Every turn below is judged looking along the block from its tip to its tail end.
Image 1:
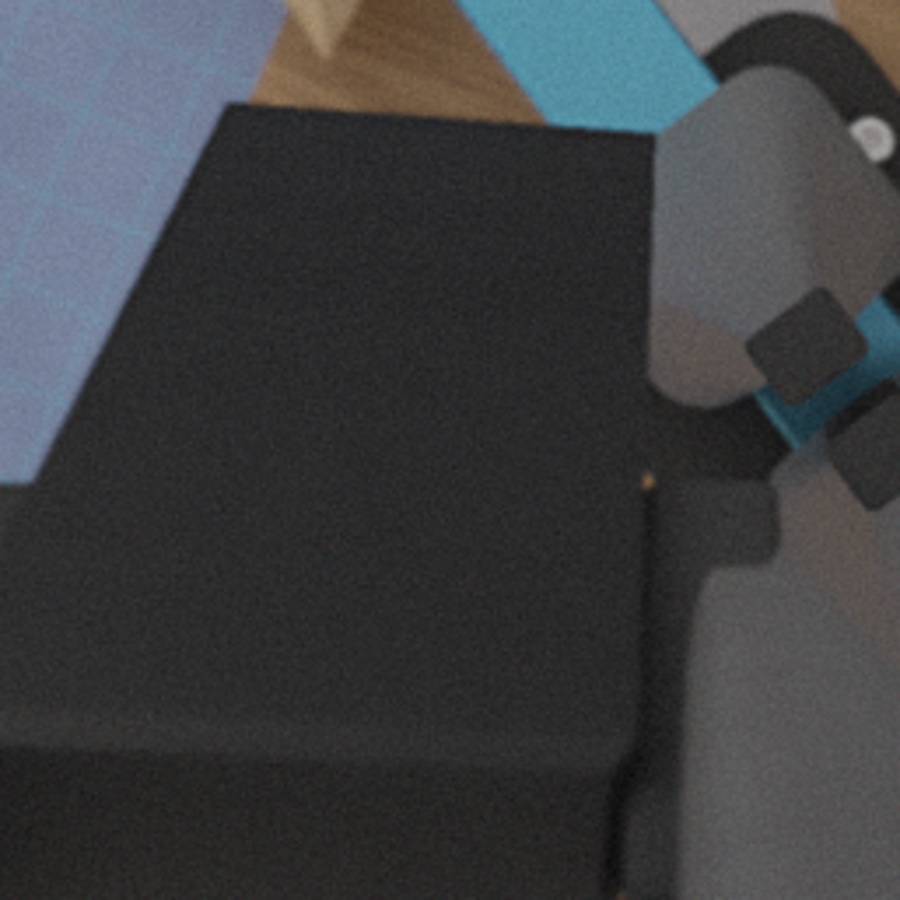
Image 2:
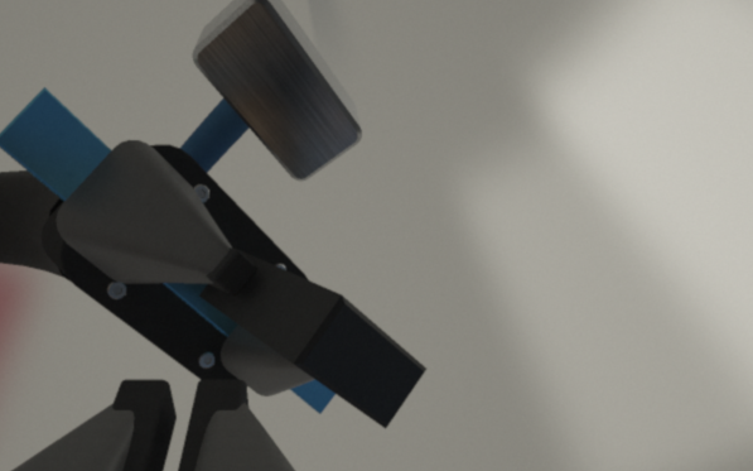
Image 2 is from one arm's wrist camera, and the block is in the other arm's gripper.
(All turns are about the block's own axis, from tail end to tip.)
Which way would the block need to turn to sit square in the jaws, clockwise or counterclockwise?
Clockwise
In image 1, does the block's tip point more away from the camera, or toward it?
Away
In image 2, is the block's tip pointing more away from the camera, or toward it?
Toward
